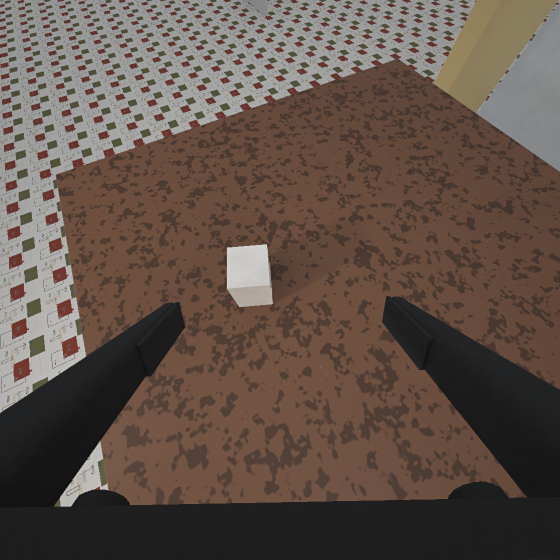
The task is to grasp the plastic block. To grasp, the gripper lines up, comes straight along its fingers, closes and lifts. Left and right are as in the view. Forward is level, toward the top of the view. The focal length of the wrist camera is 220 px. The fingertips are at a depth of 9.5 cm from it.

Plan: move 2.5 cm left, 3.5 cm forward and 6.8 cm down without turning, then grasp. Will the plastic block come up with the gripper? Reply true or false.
true
